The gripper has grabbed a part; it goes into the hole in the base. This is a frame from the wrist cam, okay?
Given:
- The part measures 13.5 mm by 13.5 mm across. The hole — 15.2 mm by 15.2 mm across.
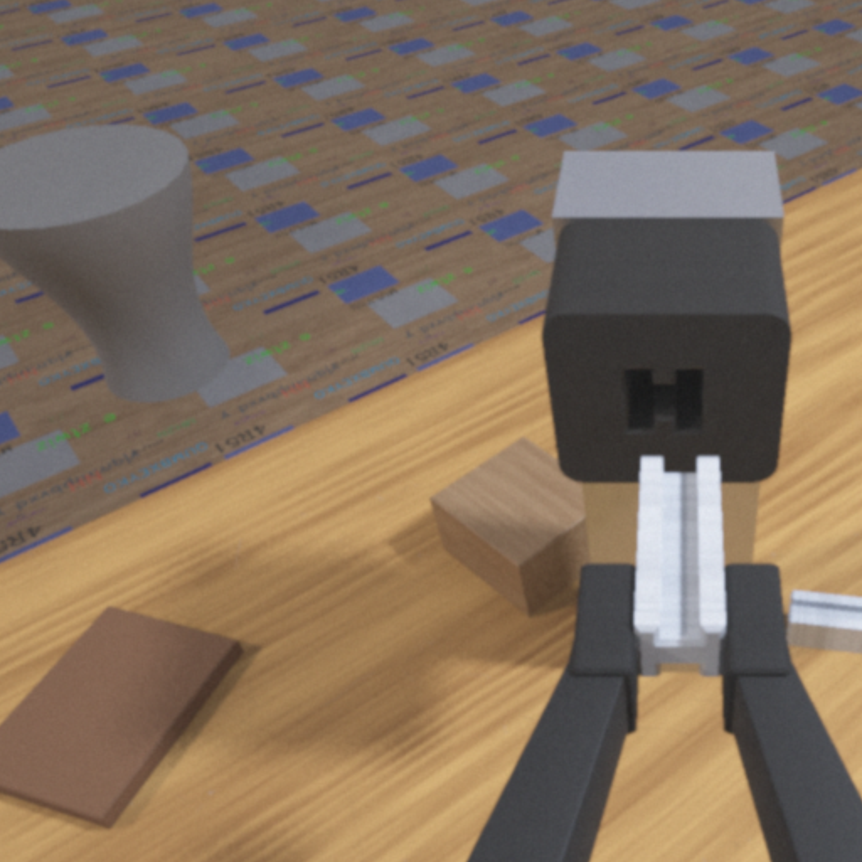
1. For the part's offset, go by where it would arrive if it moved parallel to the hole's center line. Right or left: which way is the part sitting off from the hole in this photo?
right

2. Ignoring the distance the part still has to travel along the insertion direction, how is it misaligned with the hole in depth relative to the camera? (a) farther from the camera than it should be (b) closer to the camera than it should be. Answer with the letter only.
a
